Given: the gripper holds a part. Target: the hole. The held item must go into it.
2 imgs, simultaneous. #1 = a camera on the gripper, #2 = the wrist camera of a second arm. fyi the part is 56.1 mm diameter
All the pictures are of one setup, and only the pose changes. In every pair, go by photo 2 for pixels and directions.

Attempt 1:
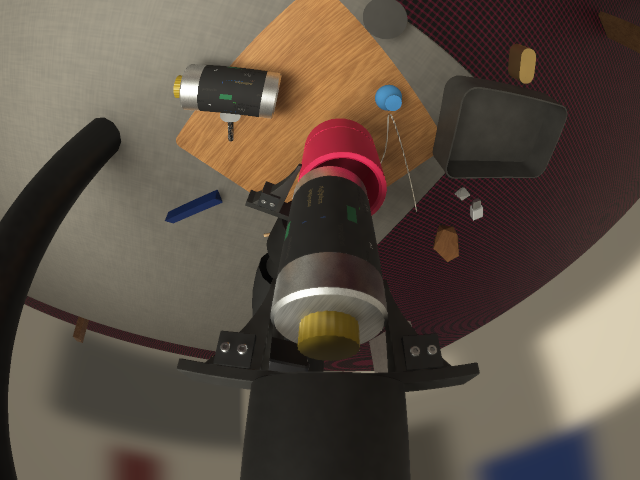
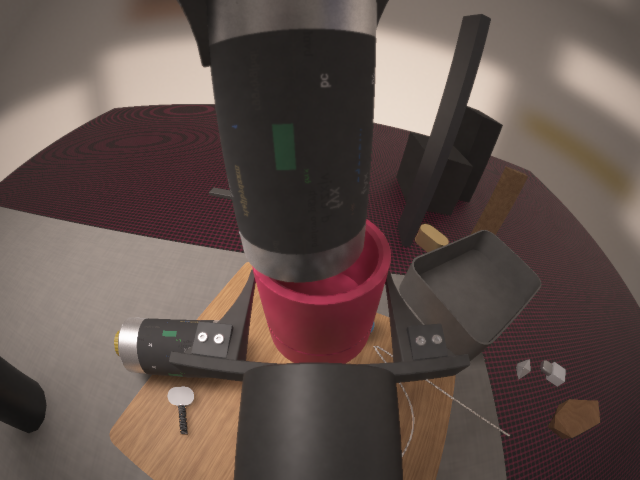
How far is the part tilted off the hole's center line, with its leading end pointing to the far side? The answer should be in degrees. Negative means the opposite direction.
-3

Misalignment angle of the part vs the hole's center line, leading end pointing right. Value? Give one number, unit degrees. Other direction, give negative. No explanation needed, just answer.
1
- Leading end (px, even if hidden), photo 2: (303, 241)

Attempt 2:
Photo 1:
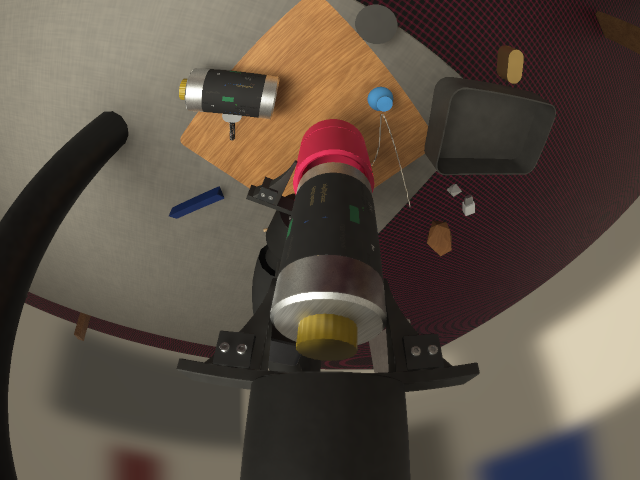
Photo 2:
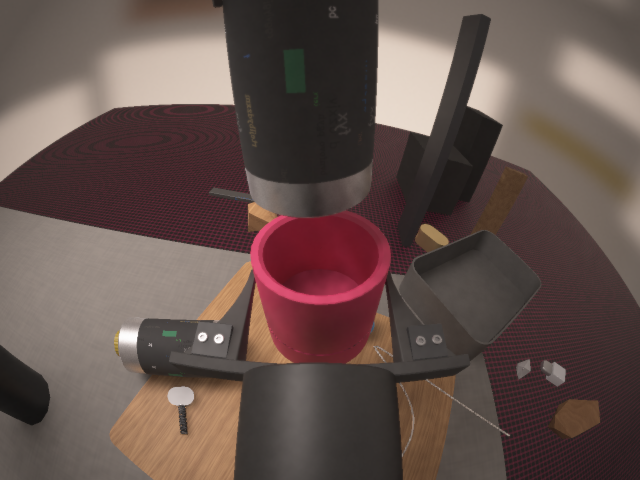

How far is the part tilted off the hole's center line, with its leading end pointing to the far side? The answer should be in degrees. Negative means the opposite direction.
0

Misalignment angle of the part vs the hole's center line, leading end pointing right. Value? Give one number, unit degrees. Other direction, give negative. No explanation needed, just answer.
2
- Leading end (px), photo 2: (310, 185)

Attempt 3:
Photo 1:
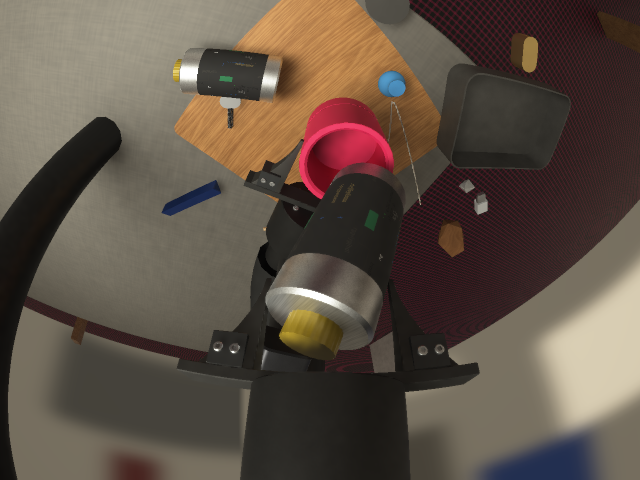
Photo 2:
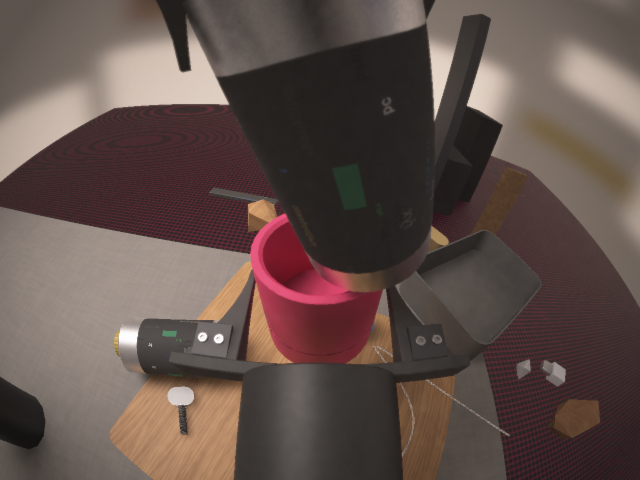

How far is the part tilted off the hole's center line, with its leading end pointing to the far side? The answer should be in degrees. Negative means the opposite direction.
12

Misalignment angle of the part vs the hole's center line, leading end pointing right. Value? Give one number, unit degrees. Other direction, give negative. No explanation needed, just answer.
14
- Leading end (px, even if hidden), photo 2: (368, 238)

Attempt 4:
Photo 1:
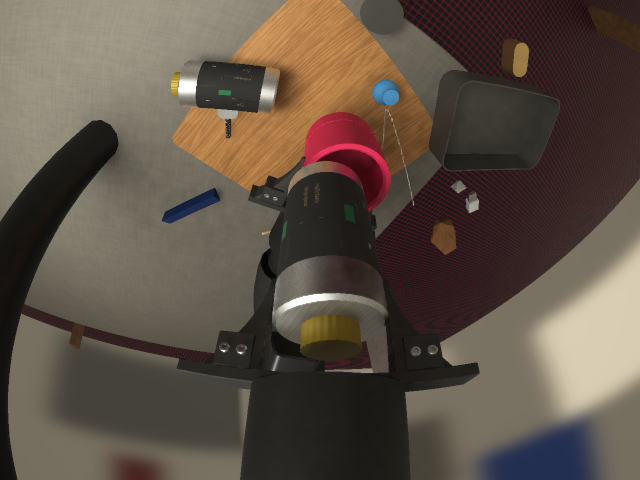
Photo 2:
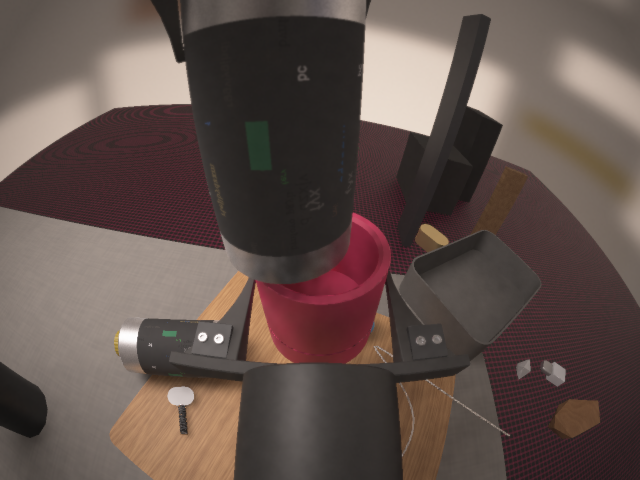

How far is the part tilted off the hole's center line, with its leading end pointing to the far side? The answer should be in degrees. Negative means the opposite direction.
0

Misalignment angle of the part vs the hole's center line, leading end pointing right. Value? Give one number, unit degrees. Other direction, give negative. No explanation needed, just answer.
0
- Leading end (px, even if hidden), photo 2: (287, 239)
